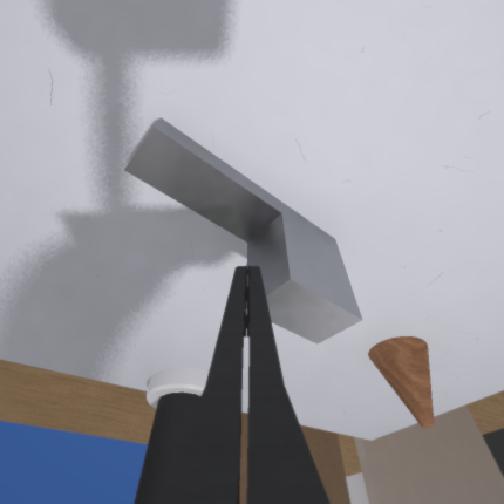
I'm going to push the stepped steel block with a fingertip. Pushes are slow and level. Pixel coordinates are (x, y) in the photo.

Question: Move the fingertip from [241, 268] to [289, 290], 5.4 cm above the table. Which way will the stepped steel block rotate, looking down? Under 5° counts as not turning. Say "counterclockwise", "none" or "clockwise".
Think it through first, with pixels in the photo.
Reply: In the photo, it goes mostly right.
The center of mass is at [275, 248]. Projected to the push's height, it's at [279, 286].
The push's line passes through the center of mass.
Pushing right, through the center of mass, slides it with almost no turn.
Answer: none
